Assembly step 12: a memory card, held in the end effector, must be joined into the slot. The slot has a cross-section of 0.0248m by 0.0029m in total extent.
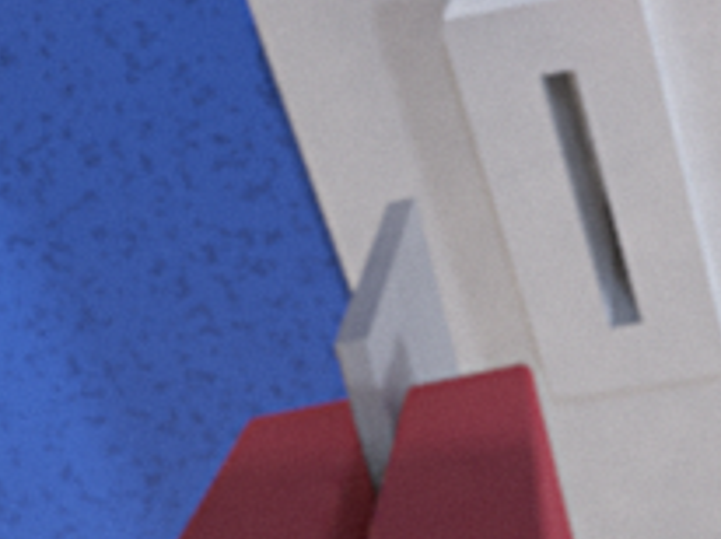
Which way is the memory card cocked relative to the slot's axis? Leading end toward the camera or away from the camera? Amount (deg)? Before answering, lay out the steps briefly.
Leading end at (440, 350)
10 mm back along its center line: (429, 397)
If it were straight, that would be at (427, 436)
The difference has a component of 34.3 px toward the camera
At about 11.01 px/mm, that's 34.3 / 11.01 = 3.1 mm
Its rear end leans asin(3.1 / 10) = 18° that way, so its leading end points away from the camera
So: 18° away
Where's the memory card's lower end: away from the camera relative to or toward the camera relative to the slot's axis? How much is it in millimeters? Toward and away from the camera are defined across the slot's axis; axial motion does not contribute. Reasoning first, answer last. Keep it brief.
Leading end at (440, 350), slot at (592, 204)
Gap along the axis ≈ 16.3 mm
Pushed straight in, it lands at (459, 227)
Its miss has a component of 38.4 px away from the camera
Scale that way ≈ 10.34 px/mm
Offset = 38.4 / 10.34 = 3.7 mm
So: 3.7 mm away
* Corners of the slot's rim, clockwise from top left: (538, 75), (574, 68), (643, 323), (609, 329)
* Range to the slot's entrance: 17.1 cm
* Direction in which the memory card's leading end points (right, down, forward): [0.05, -0.28, 0.96]
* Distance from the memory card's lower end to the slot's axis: 11.0 mm
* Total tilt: 18°
